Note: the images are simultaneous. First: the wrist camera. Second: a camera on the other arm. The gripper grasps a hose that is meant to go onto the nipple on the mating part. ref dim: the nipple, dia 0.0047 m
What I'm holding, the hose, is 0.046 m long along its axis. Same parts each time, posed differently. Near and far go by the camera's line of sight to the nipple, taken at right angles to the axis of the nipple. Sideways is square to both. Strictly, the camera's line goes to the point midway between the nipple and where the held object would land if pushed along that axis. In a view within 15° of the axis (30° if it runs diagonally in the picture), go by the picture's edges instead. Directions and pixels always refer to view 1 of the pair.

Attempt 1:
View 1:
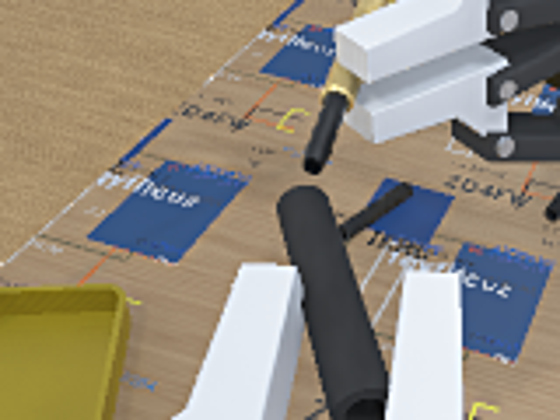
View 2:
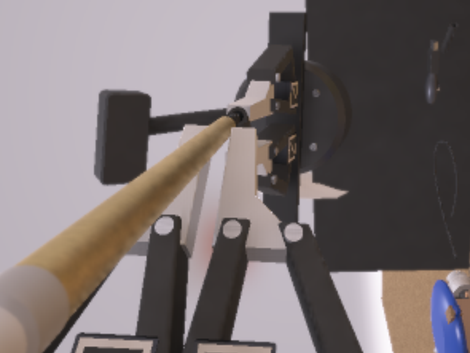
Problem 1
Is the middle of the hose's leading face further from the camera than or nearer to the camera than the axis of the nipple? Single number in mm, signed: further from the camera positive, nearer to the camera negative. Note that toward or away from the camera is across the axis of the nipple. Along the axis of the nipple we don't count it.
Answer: -1.2

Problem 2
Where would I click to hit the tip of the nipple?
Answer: [312, 166]

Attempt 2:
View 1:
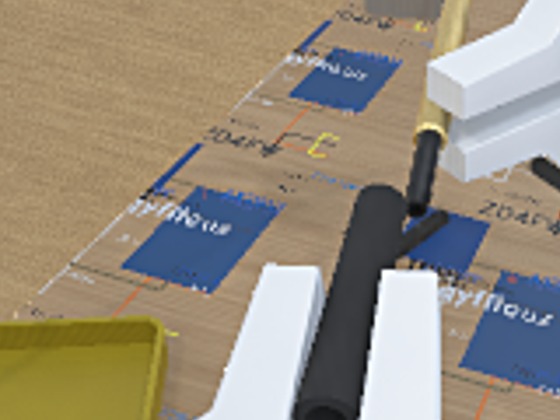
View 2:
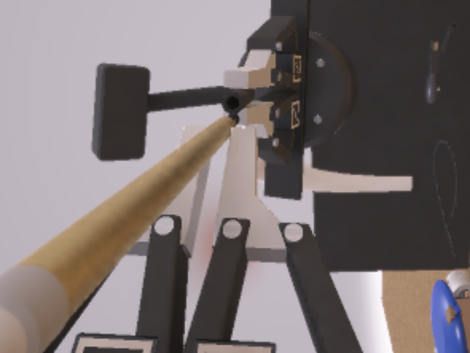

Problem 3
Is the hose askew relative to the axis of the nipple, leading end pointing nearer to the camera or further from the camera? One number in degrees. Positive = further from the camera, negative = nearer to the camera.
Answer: 0

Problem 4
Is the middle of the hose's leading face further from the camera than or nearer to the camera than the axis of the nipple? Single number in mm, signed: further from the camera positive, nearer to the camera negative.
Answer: 0.0

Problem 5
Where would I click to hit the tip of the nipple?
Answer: [415, 210]

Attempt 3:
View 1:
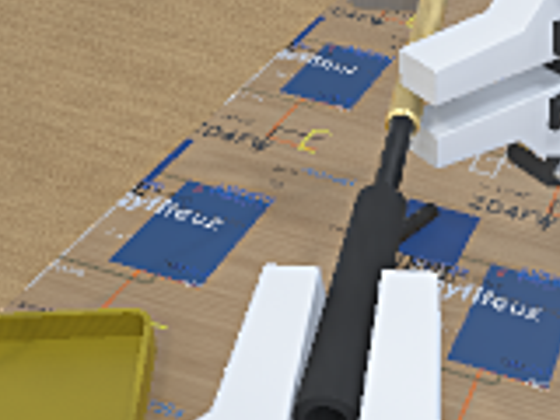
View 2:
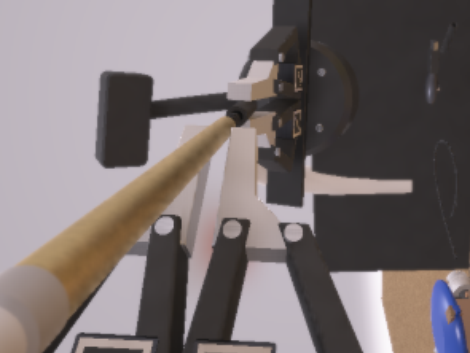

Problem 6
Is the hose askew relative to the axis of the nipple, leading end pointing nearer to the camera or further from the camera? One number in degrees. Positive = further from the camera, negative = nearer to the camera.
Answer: 0

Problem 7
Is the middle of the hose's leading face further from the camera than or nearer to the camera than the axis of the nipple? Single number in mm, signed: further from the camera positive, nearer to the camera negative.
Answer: 0.0

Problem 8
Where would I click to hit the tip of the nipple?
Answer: [384, 193]
